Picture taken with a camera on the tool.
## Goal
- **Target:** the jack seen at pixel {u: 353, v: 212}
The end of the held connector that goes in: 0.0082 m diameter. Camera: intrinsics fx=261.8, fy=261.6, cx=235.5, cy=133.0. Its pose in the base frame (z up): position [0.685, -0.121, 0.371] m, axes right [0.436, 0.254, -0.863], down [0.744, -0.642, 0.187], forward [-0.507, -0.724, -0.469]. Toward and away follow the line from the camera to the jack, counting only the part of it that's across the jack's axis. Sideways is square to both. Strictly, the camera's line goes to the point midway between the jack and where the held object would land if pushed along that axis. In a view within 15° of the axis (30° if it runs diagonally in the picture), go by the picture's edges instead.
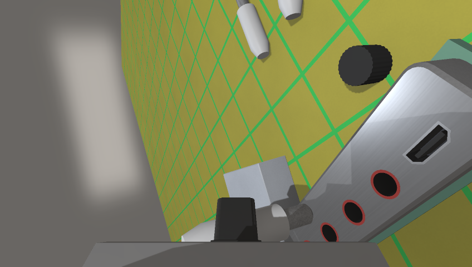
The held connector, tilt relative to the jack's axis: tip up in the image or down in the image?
down

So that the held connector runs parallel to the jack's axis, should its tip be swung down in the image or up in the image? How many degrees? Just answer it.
up, 6.2 degrees

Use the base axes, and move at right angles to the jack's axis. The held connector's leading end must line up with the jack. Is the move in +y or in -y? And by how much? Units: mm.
+y, 4 mm

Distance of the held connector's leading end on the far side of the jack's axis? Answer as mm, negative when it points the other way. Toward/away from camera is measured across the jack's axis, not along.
5

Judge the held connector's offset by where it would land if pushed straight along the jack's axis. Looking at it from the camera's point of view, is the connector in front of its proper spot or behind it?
behind

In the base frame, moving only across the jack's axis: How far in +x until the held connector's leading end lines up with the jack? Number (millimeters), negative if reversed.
8

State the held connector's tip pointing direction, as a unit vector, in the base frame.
[0.11, 0.02, -0.99]

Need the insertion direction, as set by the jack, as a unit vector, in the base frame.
[0.00, 0.00, -1.00]

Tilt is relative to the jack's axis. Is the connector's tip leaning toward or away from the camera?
It's leaning toward the camera.

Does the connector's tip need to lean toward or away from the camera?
It needs to lean away from the camera.

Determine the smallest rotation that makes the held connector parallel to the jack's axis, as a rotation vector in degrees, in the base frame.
[-1, 6, 0]
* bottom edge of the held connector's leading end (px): (311, 219)
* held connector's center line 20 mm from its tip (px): (266, 225)
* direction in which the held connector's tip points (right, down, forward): [0.91, -0.12, 0.39]
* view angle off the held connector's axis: 55.8 degrees
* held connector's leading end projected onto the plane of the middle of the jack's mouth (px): (337, 200)
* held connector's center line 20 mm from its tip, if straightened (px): (269, 230)
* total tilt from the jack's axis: 6.6 degrees
